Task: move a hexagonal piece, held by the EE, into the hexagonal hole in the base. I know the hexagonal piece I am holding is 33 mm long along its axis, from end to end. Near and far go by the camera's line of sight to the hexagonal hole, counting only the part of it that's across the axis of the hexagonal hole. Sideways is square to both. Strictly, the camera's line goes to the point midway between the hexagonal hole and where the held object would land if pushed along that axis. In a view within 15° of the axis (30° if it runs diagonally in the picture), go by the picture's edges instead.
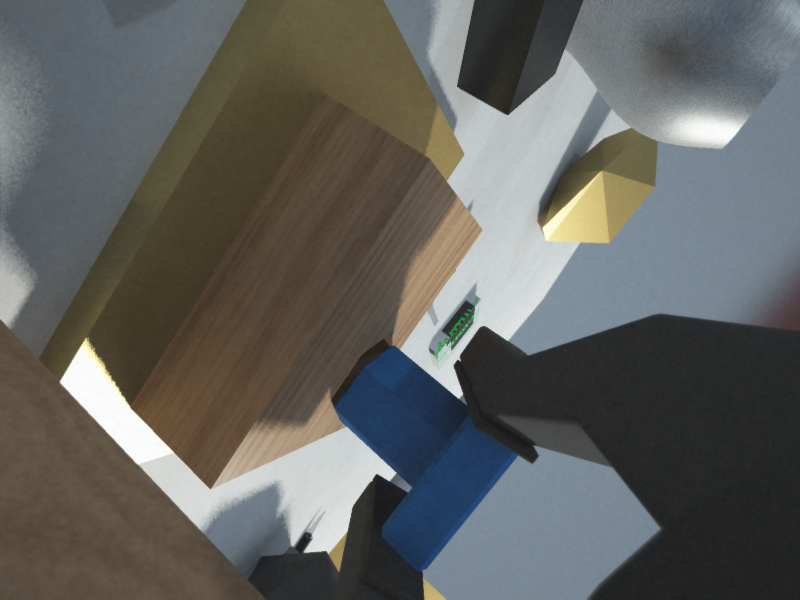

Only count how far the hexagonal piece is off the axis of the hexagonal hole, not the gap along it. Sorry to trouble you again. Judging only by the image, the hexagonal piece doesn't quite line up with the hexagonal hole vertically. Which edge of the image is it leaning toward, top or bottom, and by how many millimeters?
Bottom, 1 mm

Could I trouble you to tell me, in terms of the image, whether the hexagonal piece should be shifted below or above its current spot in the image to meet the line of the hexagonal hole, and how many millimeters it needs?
Above, 1 mm

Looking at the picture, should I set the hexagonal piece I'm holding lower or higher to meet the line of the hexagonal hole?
higher

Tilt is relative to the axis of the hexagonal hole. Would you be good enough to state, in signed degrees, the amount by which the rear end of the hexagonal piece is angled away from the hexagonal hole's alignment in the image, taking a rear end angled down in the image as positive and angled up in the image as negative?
+2°
